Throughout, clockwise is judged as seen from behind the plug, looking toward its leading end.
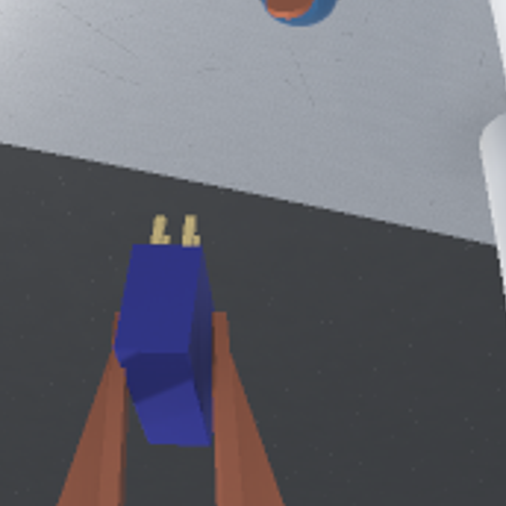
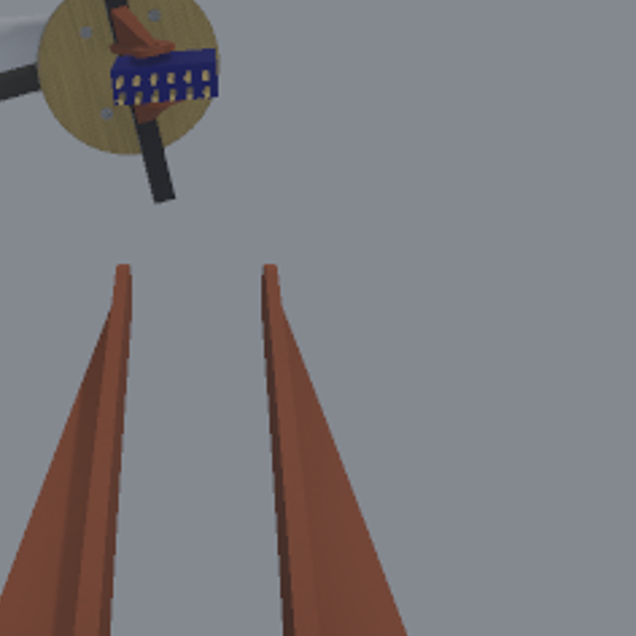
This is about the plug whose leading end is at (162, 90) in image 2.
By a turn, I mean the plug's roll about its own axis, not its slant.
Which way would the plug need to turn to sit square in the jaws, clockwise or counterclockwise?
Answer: Clockwise
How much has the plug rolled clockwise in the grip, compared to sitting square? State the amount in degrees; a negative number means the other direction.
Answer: -8
